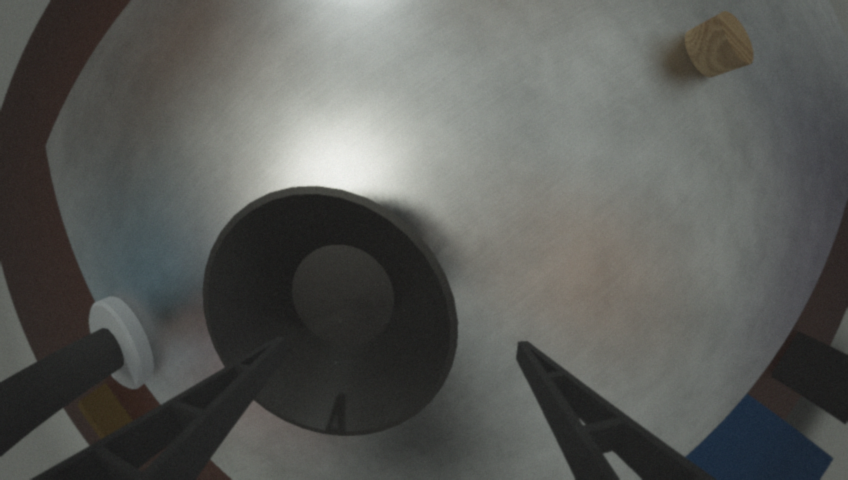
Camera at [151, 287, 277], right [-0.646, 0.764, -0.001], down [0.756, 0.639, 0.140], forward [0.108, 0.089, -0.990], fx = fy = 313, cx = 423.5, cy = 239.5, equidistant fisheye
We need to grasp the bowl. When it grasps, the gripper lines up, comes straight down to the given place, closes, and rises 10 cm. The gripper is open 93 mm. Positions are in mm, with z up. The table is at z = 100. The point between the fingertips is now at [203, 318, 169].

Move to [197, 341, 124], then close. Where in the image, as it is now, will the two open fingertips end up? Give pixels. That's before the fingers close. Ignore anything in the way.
[358, 328] and [530, 326]

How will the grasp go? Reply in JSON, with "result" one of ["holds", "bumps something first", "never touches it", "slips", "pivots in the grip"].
{"result": "pivots in the grip"}
